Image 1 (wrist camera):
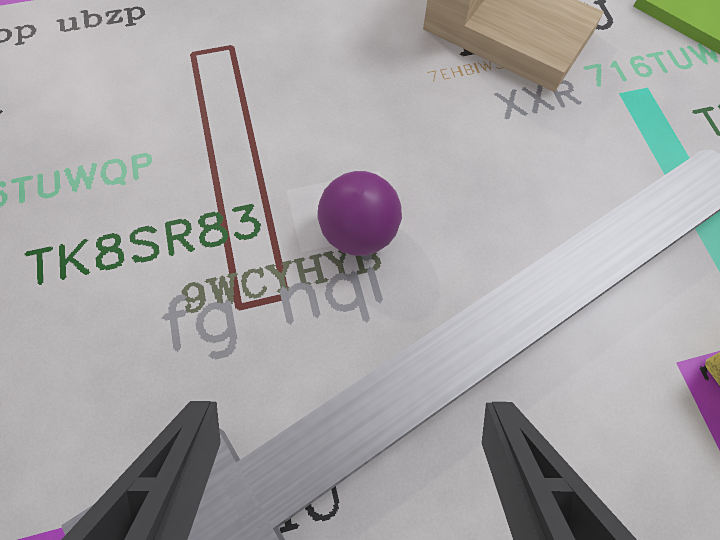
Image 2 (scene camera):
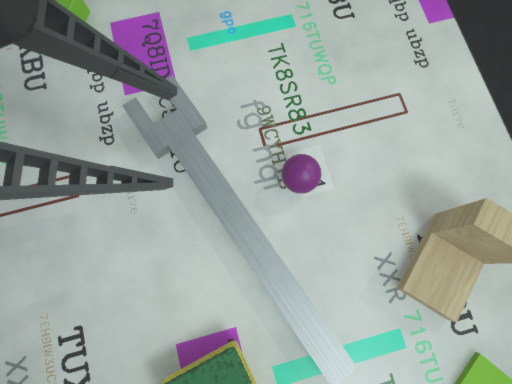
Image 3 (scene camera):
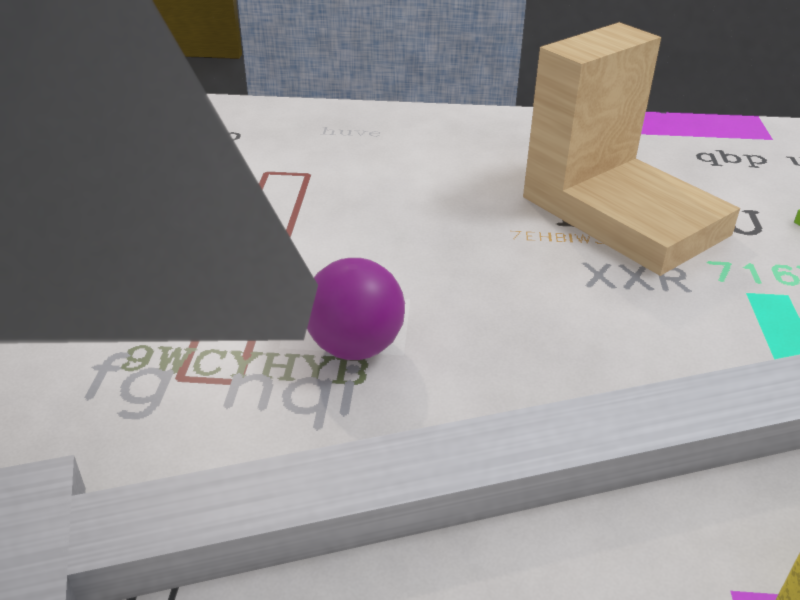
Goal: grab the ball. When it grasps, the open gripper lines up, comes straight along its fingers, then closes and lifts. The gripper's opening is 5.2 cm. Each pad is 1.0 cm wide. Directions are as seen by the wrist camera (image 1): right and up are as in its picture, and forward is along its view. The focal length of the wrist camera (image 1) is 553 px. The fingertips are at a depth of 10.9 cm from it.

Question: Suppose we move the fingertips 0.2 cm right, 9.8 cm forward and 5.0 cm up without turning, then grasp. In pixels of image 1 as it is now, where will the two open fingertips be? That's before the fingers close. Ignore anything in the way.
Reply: (291, 216) and (430, 217)

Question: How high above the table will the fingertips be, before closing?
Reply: 1.8 cm

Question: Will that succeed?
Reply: Yes.
